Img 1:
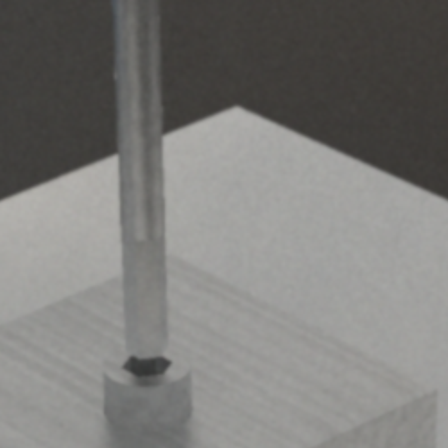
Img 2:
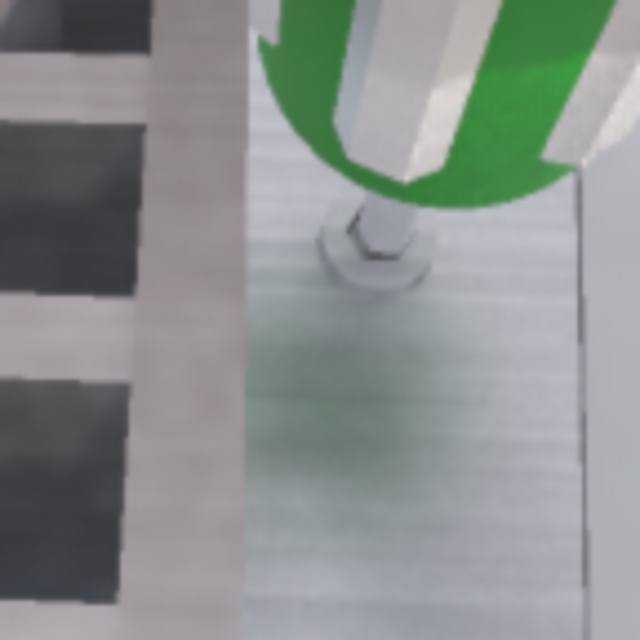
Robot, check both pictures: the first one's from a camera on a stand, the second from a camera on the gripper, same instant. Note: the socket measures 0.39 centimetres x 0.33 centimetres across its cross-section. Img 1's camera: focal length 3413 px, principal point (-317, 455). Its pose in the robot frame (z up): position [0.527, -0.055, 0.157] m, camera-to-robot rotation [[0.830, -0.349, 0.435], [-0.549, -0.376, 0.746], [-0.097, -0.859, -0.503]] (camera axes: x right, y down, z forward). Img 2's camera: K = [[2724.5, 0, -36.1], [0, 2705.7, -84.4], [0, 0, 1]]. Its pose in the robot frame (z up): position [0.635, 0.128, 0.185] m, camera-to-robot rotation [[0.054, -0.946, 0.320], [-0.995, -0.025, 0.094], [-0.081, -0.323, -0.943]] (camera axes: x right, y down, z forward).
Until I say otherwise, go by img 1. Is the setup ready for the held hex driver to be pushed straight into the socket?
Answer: Yes. It's lined up and straight, so slide it straight in.
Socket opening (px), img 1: (146, 364)
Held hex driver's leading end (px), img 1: (147, 351)
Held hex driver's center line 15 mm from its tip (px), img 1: (140, 168)
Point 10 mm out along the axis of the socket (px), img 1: (143, 245)
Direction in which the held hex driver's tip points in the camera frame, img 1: [0.10, 0.86, 0.50]
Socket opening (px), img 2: (380, 231)
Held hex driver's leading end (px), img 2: (386, 229)
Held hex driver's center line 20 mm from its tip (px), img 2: (412, 142)
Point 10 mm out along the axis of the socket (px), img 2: (392, 191)
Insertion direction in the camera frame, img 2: [0.08, 0.32, 0.94]
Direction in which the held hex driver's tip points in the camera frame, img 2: [0.08, 0.32, 0.94]
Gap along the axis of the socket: 1.3 mm
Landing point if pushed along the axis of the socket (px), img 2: (384, 234)
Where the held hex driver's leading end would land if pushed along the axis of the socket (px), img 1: (147, 366)
